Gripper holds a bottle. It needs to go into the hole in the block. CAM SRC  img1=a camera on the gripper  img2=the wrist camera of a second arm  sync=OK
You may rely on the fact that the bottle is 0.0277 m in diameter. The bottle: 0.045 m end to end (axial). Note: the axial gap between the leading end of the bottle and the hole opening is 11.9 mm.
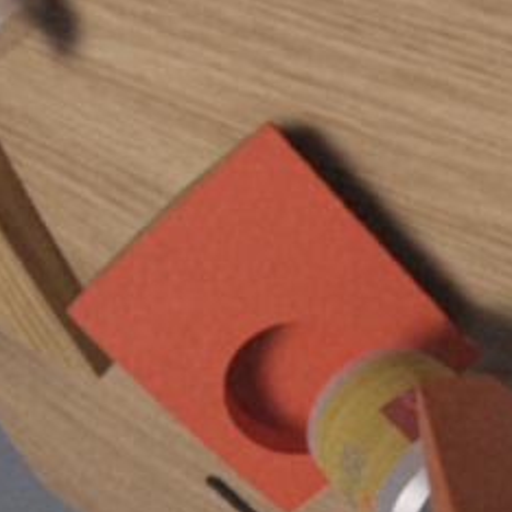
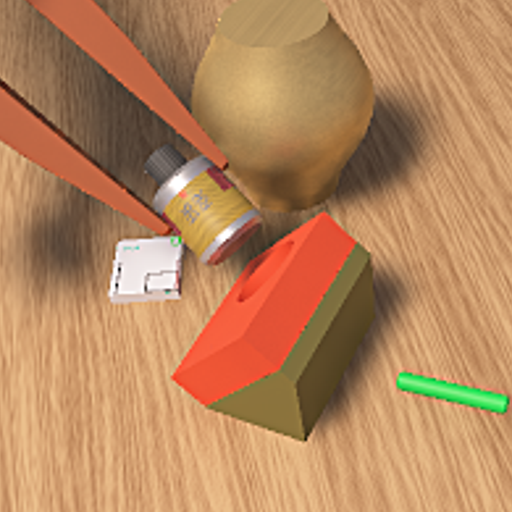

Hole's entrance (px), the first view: (299, 391)
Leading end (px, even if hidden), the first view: (376, 412)
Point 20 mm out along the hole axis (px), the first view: (306, 441)
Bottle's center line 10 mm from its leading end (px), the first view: (403, 439)
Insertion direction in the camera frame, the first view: [-0.11, -0.04, 0.99]
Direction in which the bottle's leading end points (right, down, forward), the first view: [-0.40, -0.10, 0.91]
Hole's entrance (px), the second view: (265, 271)
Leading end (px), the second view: (237, 244)
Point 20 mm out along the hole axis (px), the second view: (223, 233)
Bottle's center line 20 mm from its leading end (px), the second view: (201, 204)
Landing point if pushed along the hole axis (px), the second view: (261, 265)
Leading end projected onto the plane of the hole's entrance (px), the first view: (366, 384)
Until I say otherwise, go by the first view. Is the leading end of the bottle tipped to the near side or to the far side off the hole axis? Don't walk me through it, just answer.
Near side
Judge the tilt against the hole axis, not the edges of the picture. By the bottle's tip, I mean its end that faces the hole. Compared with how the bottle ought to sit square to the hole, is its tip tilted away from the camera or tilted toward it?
Toward it
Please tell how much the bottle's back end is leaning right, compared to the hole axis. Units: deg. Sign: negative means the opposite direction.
16
